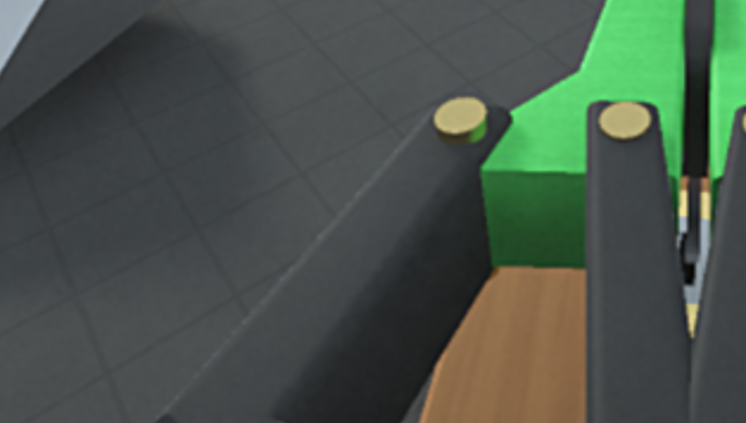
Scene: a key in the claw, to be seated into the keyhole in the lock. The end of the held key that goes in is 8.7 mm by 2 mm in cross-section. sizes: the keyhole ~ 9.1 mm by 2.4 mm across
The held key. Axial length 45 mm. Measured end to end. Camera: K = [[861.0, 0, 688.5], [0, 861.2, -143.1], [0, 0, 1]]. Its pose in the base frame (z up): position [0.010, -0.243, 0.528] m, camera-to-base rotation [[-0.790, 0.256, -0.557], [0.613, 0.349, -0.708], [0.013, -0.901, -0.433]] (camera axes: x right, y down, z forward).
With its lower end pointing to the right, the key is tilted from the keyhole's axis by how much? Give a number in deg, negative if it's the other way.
0

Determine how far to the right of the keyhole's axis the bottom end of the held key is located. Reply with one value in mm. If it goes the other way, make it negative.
0.7

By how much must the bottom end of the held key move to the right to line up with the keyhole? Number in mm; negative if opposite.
-0.7

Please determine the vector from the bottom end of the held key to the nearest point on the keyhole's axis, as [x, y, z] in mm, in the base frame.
[-0.3, -1.6, 0.0]

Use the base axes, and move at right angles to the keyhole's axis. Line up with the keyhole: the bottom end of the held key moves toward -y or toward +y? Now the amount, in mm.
1.6 mm -y

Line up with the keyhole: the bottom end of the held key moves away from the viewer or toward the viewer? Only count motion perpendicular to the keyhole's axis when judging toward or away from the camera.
away

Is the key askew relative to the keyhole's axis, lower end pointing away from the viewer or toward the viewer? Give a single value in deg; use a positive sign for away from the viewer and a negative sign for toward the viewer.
0
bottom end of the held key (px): x=693, y=254
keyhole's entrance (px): x=687, y=258
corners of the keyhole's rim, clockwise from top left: x=680, y=231, x=696, y=231, x=695, y=286, x=678, y=286
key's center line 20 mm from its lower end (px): x=695, y=144
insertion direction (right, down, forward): [-0.01, 0.90, 0.43]
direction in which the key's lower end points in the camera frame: [-0.02, 0.90, 0.43]
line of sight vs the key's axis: 40 deg
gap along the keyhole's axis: 2.5 mm
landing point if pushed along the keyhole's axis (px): x=692, y=267
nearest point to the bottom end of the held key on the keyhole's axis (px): x=687, y=245
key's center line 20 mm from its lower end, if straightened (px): x=695, y=145
